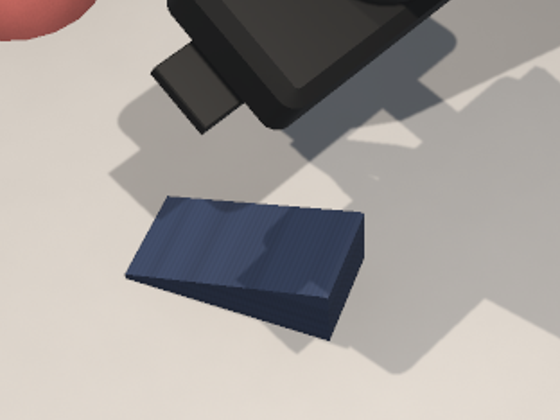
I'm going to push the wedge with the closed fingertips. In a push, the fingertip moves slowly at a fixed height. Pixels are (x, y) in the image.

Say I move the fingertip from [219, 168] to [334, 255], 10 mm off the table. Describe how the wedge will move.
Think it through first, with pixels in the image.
In the image, it goes mostly right.
The center of mass is at [271, 261].
The push's line passes above the center of mass.
Pushing right, above the center of mass, turns it clockwise.
Answer: It slides, and turns clockwise by about 15° (seen from above).
